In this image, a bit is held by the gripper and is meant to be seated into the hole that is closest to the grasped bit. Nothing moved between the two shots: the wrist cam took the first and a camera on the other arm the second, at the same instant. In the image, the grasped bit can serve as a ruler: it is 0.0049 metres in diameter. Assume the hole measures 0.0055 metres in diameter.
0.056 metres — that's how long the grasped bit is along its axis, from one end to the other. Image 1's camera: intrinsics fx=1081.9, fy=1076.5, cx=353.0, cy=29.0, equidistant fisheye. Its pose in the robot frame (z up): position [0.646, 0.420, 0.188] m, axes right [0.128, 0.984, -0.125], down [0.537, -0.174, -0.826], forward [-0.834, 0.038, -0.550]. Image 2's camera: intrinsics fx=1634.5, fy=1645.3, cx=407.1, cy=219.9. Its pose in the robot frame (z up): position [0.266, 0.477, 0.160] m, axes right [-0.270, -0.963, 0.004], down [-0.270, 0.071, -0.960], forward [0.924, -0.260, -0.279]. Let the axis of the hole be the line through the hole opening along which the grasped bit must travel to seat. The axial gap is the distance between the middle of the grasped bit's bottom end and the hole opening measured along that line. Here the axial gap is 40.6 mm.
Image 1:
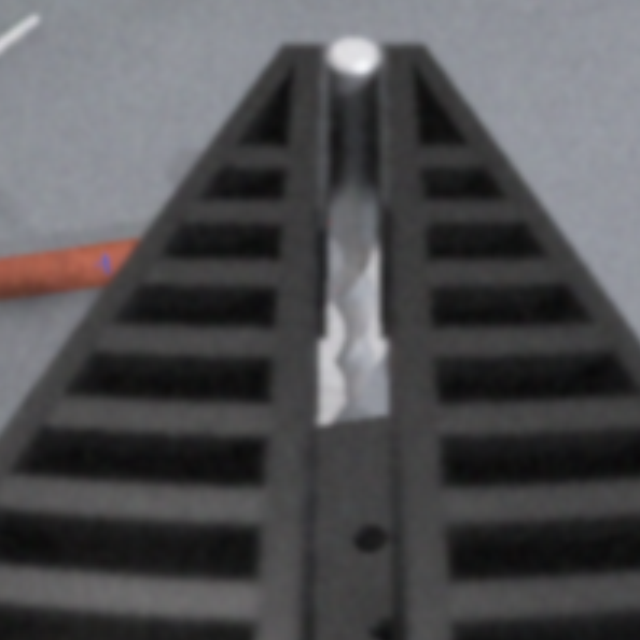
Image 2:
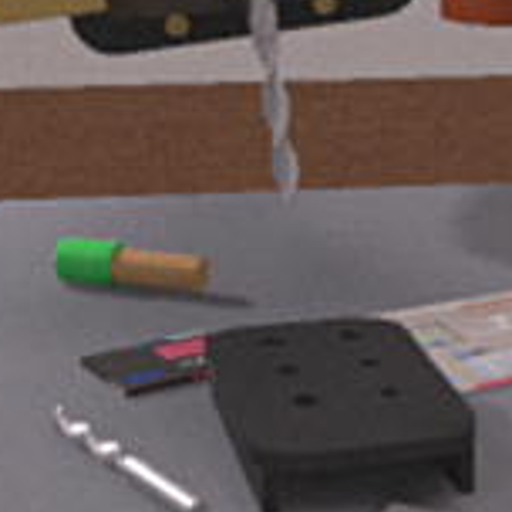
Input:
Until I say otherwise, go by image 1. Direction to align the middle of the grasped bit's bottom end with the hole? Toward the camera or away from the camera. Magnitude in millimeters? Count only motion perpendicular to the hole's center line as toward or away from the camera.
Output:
away, 0.9 mm

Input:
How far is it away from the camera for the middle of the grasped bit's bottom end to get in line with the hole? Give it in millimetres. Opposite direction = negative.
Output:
0.9

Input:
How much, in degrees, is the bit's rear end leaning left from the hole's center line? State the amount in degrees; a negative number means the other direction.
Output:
-6

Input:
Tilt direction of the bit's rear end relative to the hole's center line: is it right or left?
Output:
right

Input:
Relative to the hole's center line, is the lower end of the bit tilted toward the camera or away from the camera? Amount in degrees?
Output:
away, 5°

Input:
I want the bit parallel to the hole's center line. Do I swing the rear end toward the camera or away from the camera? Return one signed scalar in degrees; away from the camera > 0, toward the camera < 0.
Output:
5

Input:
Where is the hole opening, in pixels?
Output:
[369, 538]

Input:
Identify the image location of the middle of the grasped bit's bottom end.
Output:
[353, 389]

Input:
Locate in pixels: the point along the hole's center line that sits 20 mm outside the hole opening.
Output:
[353, 472]

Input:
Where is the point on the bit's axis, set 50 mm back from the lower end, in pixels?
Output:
[353, 97]

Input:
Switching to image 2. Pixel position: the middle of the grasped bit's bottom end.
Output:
[289, 200]

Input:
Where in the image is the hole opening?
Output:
[306, 400]

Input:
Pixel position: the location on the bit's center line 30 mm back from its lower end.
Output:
[266, 42]

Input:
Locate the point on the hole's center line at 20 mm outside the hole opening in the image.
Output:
[304, 303]

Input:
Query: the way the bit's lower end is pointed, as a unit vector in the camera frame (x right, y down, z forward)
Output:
[0.13, 0.96, 0.23]

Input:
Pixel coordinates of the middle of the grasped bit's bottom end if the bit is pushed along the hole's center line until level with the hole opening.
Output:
[293, 400]

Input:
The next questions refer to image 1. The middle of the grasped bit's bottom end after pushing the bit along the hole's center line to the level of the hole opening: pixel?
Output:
[386, 539]
